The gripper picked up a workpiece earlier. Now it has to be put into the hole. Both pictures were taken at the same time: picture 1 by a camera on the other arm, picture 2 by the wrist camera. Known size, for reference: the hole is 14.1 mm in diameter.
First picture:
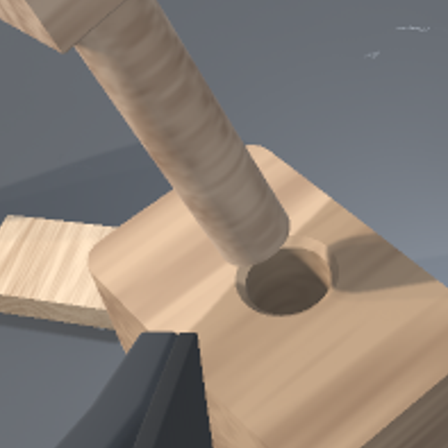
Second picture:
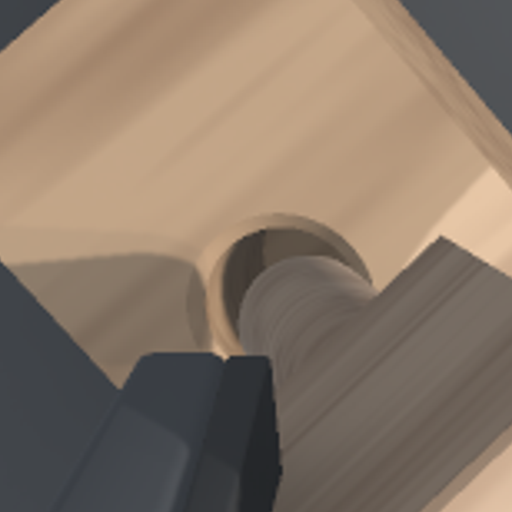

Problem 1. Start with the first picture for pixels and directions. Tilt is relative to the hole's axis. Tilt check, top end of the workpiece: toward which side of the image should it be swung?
Right
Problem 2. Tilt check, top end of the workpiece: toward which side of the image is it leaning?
Left
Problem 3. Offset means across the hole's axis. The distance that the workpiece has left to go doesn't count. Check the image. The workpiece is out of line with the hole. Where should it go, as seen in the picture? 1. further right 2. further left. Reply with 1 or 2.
1
